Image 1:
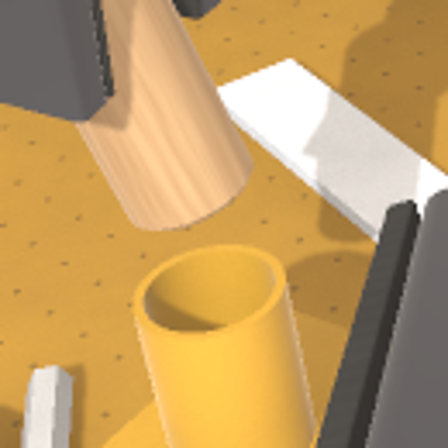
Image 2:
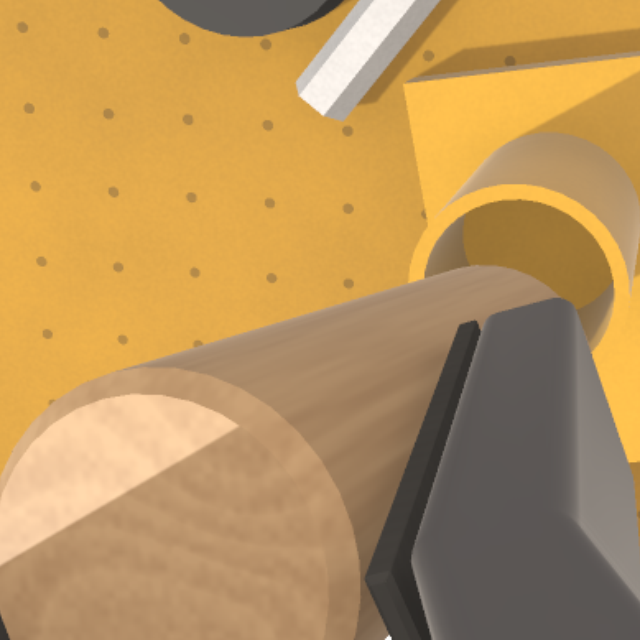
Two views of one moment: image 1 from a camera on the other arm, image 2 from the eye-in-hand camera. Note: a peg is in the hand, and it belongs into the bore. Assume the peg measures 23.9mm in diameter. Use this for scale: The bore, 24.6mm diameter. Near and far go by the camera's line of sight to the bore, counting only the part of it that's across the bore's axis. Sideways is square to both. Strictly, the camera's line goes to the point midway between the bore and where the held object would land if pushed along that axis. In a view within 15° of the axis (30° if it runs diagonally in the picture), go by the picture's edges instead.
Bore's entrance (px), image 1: (209, 290)
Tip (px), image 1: (193, 193)
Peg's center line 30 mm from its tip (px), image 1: (120, 57)
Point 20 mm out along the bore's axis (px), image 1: (189, 203)
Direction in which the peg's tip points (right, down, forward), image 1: [0.29, 0.80, 0.52]
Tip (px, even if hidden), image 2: (491, 372)
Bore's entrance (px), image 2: (518, 292)
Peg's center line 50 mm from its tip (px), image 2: (254, 516)
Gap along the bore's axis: 22.9 mm
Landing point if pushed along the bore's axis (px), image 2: (520, 305)
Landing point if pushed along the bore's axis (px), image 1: (216, 293)

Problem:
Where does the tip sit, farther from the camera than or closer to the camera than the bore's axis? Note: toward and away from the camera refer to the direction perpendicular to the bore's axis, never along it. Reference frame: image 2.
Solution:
Farther

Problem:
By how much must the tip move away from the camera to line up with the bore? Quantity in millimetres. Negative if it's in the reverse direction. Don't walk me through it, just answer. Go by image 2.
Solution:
-1.5

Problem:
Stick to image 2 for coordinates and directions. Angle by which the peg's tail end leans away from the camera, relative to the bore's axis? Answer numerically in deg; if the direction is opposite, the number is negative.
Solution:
-6.1

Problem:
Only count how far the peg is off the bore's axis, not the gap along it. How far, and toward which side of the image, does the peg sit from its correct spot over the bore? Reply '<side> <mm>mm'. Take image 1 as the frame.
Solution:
right 1.2mm

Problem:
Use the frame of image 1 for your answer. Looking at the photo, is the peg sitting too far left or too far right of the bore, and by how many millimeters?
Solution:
Too far right, 1.2 mm
